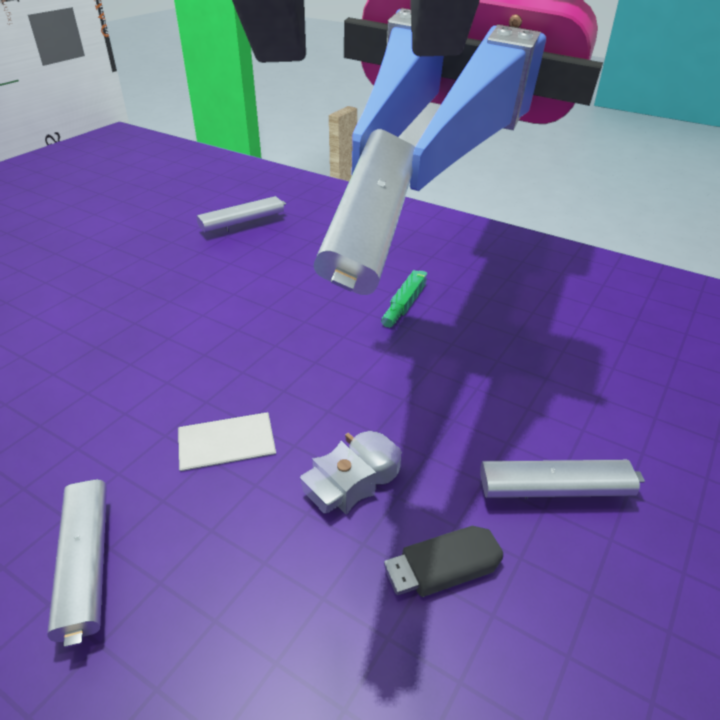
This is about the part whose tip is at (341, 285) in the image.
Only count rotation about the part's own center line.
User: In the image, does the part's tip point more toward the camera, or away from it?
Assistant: toward
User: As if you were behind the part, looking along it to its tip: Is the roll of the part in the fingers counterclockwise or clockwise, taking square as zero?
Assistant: counterclockwise
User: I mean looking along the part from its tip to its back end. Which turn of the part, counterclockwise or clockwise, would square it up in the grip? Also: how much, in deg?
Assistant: counterclockwise, 20°
